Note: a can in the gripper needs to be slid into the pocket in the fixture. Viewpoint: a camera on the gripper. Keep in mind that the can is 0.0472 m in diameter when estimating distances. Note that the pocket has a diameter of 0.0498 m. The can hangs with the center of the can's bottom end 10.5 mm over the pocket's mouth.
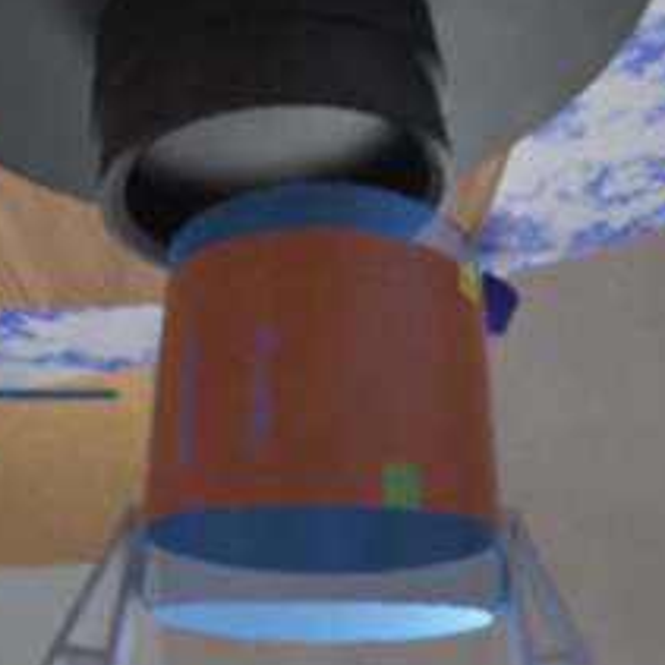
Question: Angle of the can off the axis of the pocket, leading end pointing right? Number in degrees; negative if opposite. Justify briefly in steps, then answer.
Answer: Leading end at [324, 261]
50 mm back along its center line: [321, 587]
If it were straight, that would be at [366, 586]
The difference has a component of 45.4 px left
At about 7.73 px/mm, that's 45.4 / 7.73 = 5.9 mm
Its back end leans asin(5.9 / 50) = 7° that way, so its leading end points right
Answer: +7
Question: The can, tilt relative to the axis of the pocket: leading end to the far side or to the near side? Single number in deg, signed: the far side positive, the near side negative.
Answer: +2
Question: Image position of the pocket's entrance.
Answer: [278, 207]
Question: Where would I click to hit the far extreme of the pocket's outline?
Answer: [288, 275]
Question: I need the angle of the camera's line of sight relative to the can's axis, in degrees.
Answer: 61
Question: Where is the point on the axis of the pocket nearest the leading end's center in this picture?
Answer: [284, 265]
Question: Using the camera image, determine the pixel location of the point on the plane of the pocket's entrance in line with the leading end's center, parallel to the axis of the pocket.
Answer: [317, 203]
